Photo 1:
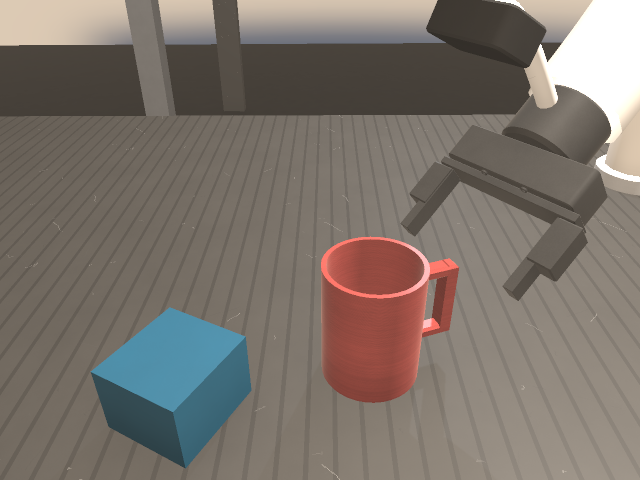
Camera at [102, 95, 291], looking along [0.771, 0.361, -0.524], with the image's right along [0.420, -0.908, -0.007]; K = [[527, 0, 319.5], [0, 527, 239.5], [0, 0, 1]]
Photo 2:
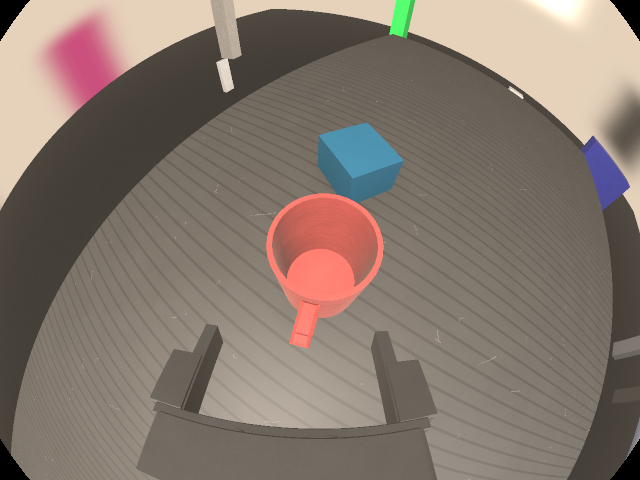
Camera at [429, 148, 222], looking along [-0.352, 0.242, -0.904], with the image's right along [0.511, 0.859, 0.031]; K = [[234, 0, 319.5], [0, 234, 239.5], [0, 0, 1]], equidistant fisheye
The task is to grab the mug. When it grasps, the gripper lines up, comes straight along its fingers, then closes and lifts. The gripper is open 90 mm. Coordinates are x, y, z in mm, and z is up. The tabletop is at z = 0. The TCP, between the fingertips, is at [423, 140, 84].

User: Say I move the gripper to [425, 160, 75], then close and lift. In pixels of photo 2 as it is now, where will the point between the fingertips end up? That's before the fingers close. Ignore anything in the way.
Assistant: [326, 328]

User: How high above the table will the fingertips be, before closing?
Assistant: 75 mm

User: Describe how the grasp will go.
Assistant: It's held firmly, and lifts cleanly.

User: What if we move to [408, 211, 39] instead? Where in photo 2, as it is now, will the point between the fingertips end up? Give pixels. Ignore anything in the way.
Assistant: [366, 280]

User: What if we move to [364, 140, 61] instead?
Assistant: [258, 267]

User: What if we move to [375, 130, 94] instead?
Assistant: [239, 274]
